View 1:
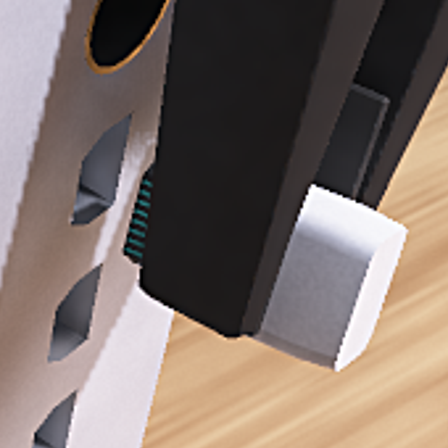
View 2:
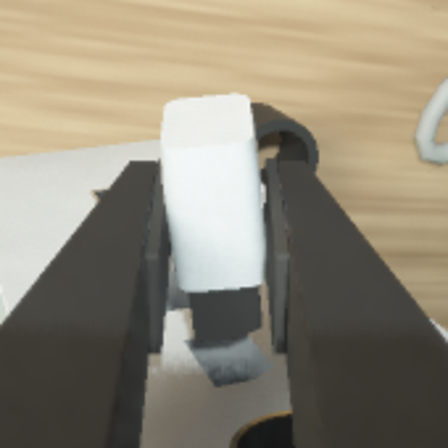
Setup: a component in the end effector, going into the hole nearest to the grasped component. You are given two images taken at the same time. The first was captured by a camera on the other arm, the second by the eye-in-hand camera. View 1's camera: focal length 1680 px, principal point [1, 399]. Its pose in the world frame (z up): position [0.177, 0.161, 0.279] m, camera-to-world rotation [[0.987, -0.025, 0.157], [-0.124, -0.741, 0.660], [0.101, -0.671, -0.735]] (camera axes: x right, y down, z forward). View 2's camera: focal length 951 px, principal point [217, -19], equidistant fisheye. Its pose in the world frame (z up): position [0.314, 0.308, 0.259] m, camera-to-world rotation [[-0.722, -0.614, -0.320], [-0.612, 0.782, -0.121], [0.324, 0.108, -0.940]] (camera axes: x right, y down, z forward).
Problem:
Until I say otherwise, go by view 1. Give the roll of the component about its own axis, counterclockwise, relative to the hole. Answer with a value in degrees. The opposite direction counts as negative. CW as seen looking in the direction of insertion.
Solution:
-19

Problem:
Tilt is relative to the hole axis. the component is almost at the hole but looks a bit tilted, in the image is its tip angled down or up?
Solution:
its tip is angled down.

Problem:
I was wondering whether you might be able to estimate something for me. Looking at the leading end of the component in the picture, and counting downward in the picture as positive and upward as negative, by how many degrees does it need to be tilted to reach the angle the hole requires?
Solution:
-8°
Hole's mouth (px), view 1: [100, 176]
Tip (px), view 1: [149, 206]
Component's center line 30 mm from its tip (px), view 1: [345, 288]
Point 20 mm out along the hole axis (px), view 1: [215, 246]
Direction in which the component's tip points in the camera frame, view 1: [-0.82, -0.41, 0.39]
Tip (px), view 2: [228, 310]
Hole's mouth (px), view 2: [229, 356]
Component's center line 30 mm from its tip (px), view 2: [209, 142]
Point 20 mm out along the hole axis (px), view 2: [225, 246]
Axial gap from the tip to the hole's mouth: 9 mm
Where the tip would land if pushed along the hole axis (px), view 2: [230, 356]
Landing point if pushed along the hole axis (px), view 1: [100, 176]
